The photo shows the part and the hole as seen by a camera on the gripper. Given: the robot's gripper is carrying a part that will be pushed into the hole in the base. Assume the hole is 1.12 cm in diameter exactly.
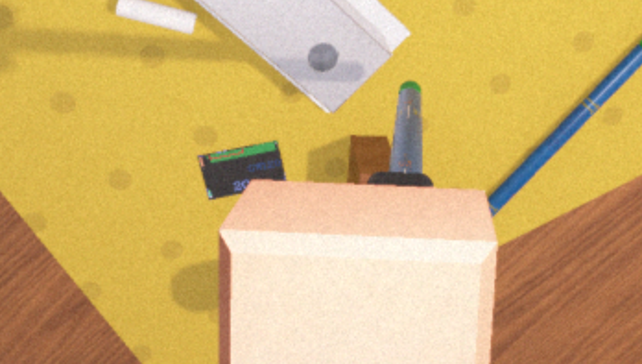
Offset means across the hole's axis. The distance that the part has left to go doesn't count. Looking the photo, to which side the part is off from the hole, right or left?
Right
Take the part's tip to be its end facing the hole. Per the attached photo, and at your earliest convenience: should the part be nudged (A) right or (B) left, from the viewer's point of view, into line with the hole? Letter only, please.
B
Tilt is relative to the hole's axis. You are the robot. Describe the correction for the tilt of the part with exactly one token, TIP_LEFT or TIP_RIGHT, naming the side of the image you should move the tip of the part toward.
TIP_LEFT
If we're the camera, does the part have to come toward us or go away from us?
toward us
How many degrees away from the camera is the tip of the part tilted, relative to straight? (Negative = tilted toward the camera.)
14°
